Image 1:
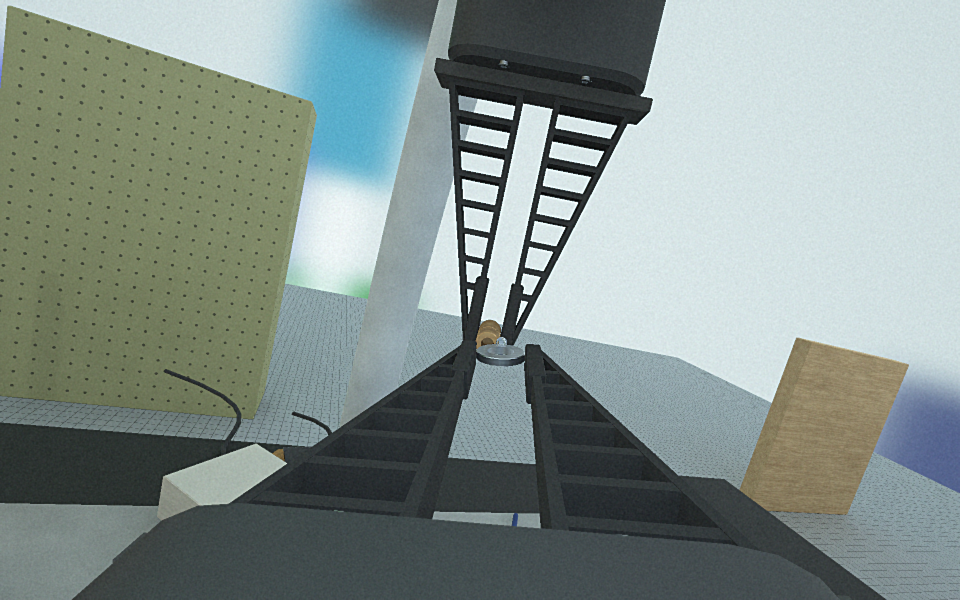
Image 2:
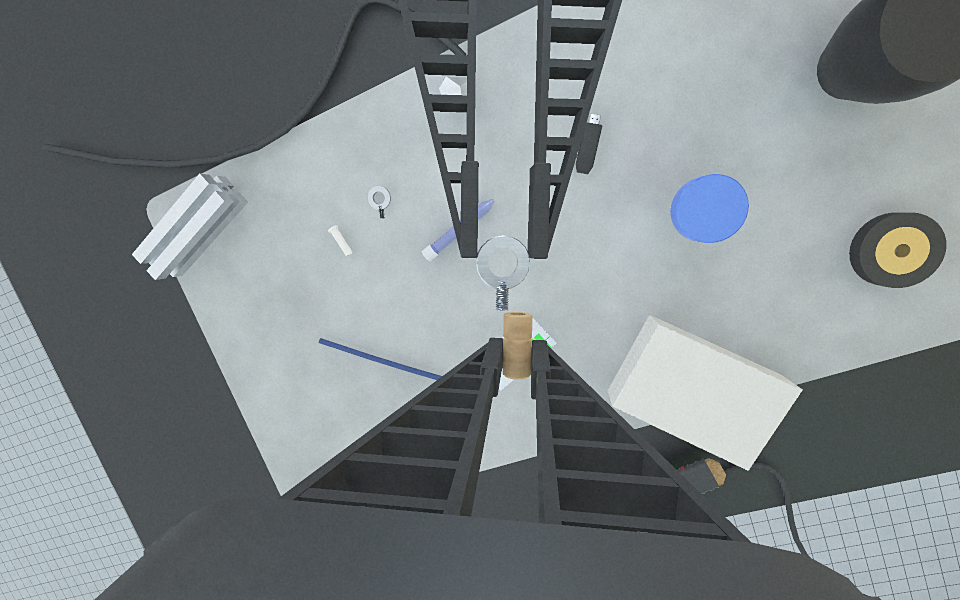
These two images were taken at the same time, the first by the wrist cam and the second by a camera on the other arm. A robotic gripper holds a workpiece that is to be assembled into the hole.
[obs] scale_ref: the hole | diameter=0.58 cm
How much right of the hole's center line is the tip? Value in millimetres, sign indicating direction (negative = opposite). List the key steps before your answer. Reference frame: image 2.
Tip at (502, 309), hole at (518, 314)
Gap along the axis ≈ 1.8 mm
Pushed straight in, it lands at (501, 314)
Its miss has a component of 16.3 px left
Scale that way ≈ 2.69 px/mm
Offset = 16.3 / 2.69 = 6.1 mm
=> -6.1
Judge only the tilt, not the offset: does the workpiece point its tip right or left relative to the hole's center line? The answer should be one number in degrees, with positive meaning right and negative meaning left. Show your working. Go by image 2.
Tip at (502, 309)
20 mm back along its center line: (503, 255)
If it were straight, that would be at (503, 255)
The difference has a component of 0.1 px left
At about 2.75 px/mm, that's 0.1 / 2.75 = 0.0 mm
Its tail end leans asin(0.0 / 20) = 0° that way
=> 0
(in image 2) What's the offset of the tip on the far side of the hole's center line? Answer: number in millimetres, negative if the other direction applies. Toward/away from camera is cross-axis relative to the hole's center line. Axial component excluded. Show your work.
Image 2: tip at (502, 309), hole at (518, 314)
Image 1: tip at (501, 342), hole at (487, 343)
Let g be the gap along the axis, d the offset away from image 2's camera, and s the offset to the right in image 2
s ≈ -6.1 mm
In image 2 it looks 1.4 mm out along the axis: 0.99 g + 0.15 d = 1.4
In image 1 it looks -1.9 mm out along the axis: 0.3 g + 0.95 d + 0.02 s = -1.9
Solving: g = 1.8 mm, d = -2.4 mm
=> -2.4
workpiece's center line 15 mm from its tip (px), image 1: (500, 352)
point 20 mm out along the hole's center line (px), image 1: (484, 358)
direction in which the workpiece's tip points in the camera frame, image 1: [0.07, -0.19, 0.98]
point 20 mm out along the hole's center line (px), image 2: (519, 260)
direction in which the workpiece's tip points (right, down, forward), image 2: [-0.01, 0.99, 0.14]
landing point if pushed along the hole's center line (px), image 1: (501, 341)
